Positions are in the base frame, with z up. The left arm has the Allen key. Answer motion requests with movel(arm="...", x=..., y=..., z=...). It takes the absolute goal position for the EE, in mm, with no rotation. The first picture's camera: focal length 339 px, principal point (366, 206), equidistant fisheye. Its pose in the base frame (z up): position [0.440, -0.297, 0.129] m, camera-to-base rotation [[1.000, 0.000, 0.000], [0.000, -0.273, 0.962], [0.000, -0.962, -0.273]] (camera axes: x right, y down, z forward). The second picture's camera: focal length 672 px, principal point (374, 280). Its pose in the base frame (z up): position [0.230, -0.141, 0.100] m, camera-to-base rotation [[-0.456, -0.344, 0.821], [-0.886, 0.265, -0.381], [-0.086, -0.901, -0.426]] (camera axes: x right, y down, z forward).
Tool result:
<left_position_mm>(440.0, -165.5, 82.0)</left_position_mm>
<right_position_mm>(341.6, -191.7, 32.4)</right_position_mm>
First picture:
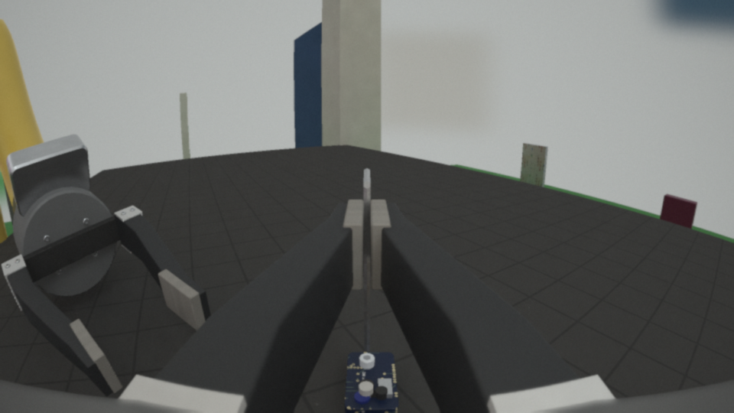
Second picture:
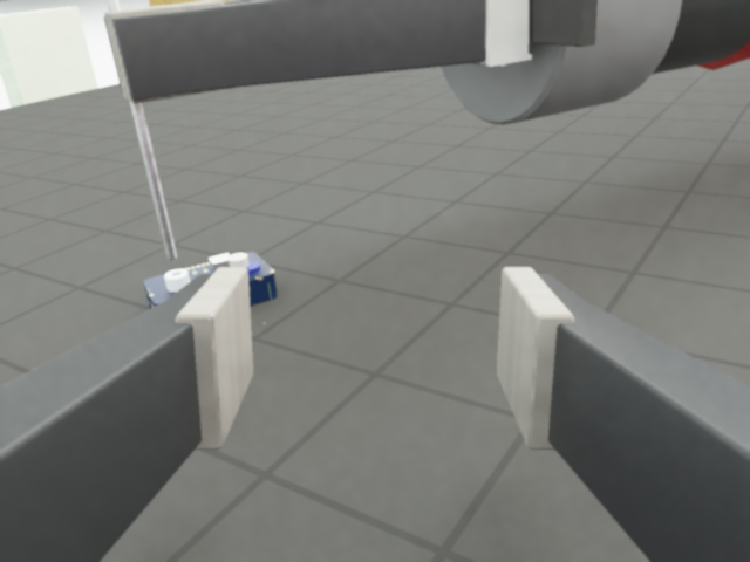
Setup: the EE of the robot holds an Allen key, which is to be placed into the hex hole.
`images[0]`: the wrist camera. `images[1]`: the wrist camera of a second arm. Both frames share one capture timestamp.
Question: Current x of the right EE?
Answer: 341.6
